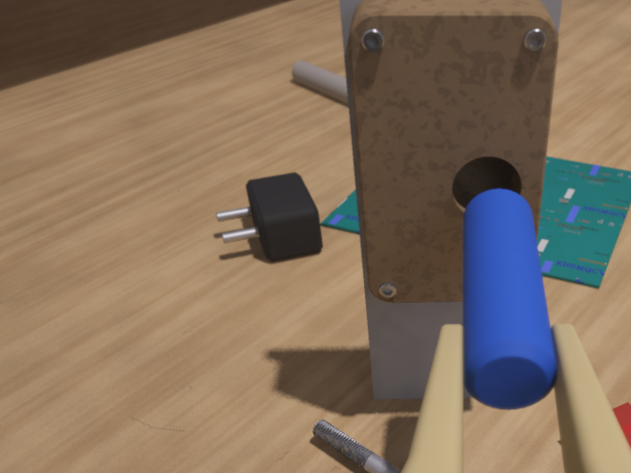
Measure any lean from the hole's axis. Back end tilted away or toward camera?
toward
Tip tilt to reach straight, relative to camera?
2° toward the camera.
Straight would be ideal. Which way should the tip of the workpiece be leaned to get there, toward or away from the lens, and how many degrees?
Toward the lens, 2°
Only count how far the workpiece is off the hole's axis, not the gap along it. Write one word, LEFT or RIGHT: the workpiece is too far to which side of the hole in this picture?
RIGHT
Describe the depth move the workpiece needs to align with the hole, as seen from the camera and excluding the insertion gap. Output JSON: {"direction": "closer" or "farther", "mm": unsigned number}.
{"direction": "closer", "mm": 4.5}
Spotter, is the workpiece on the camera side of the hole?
No
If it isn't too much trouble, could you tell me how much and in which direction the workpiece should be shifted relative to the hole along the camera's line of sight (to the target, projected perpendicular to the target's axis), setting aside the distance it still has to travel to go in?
4.5 mm toward the camera
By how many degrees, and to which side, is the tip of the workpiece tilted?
3° to the right
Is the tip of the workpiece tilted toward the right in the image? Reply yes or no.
yes
